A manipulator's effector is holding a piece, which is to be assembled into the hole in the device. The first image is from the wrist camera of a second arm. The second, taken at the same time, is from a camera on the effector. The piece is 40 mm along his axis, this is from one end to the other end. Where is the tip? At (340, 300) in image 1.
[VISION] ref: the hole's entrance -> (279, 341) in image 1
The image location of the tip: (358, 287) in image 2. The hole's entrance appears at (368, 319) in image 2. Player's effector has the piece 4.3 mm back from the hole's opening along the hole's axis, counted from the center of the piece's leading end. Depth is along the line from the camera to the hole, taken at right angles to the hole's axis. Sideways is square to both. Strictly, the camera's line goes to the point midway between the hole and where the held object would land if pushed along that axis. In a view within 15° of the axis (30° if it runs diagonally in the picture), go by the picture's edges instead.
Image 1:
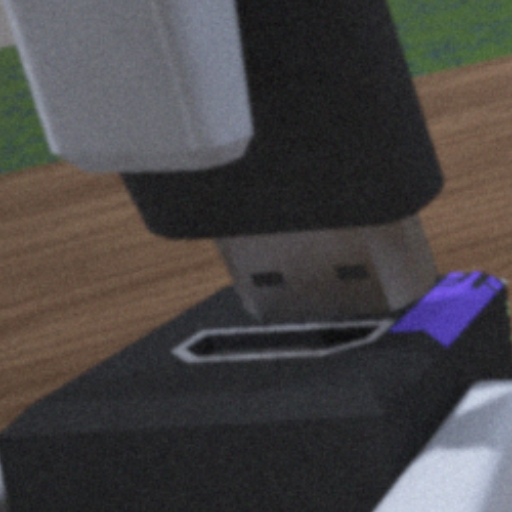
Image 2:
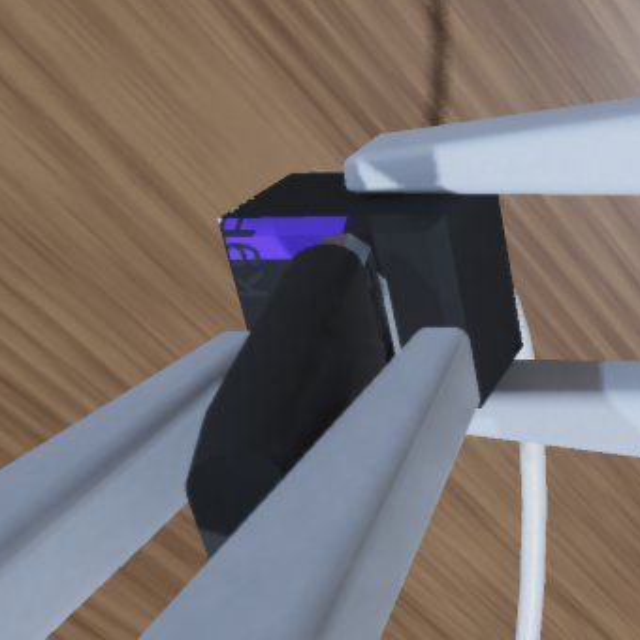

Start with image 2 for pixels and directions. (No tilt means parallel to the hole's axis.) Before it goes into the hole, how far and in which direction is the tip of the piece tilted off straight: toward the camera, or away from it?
13° away from the camera
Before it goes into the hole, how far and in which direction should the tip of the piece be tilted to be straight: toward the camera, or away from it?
13° toward the camera
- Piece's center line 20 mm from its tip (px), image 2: (317, 391)
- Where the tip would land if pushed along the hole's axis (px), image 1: (347, 350)
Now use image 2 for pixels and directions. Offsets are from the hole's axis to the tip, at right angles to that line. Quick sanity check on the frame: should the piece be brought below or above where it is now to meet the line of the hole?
Below
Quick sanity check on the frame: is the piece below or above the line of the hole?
Above
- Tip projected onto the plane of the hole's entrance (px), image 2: (378, 269)
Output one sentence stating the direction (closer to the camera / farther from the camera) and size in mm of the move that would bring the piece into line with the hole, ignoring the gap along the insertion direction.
Move it 6 mm farther from the camera.
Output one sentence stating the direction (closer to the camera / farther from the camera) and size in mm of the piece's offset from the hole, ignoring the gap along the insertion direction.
The piece is 6 mm closer to the camera.
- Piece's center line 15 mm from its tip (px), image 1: (274, 139)
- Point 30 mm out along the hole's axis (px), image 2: (191, 494)
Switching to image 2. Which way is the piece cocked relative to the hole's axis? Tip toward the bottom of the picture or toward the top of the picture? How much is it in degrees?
Up, 13 deg
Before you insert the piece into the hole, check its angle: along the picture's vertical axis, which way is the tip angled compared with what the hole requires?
Up
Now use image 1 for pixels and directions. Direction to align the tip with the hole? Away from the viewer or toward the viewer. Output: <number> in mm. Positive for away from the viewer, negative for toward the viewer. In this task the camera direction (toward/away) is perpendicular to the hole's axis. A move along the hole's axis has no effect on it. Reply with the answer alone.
5
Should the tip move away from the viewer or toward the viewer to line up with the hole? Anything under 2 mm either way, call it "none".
Away
